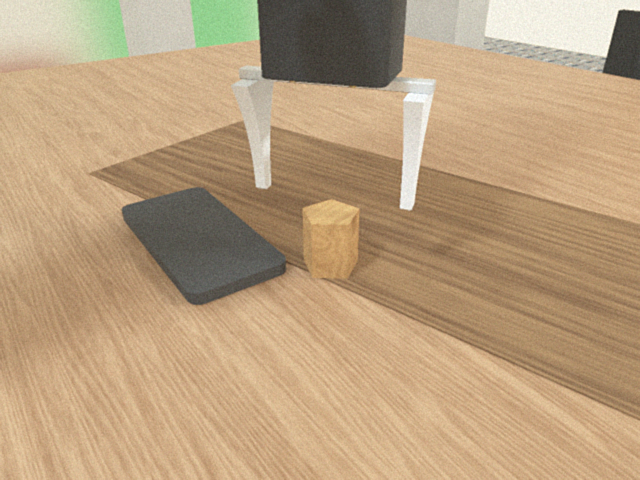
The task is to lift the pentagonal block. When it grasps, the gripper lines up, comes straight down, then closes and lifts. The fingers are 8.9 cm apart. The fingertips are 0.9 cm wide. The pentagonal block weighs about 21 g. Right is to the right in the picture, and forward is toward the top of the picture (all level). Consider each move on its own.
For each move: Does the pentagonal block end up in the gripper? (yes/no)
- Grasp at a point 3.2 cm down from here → yes
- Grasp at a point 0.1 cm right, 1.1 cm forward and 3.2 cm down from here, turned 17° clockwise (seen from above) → yes
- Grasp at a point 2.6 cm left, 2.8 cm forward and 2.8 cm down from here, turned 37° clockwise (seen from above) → no
